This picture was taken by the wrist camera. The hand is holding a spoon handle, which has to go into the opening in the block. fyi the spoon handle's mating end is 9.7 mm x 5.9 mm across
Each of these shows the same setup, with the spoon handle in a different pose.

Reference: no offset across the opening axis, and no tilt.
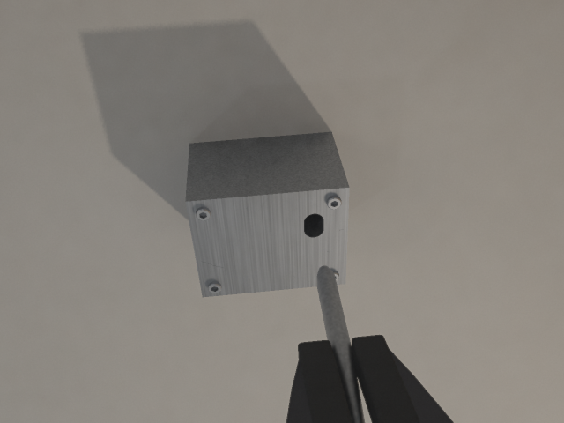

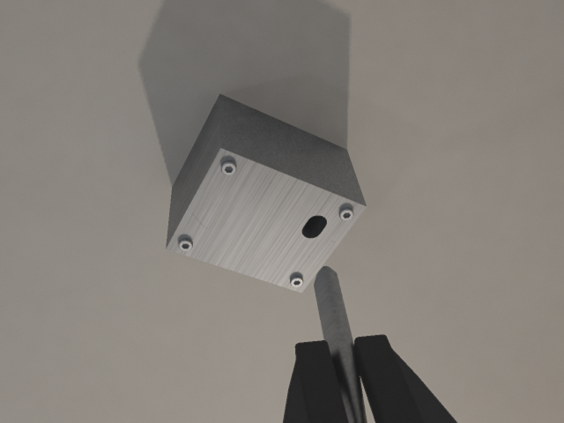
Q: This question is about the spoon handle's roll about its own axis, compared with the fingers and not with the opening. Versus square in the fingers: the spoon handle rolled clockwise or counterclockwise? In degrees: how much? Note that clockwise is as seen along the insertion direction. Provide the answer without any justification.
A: Clockwise, 31 deg
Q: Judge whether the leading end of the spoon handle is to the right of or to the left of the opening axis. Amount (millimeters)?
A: Left, 0.1 mm
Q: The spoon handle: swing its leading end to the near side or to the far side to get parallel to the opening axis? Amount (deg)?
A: 0 deg

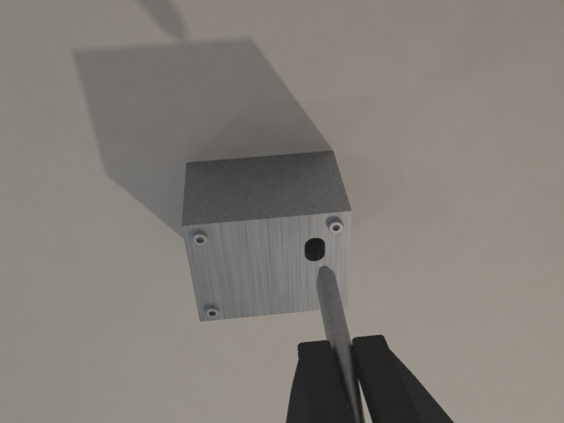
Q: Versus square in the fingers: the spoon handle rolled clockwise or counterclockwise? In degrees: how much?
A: Clockwise, 6 deg
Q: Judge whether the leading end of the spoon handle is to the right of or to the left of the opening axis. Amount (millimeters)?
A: Right, 1.4 mm
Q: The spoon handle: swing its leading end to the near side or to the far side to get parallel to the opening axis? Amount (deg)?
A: 0 deg

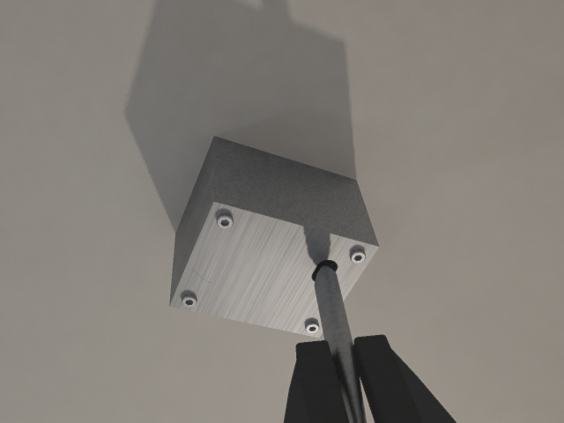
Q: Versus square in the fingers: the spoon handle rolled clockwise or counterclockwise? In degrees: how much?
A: Clockwise, 25 deg
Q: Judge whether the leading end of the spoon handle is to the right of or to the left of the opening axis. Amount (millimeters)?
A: Left, 0.3 mm
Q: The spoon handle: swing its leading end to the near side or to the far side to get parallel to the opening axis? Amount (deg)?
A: 0 deg
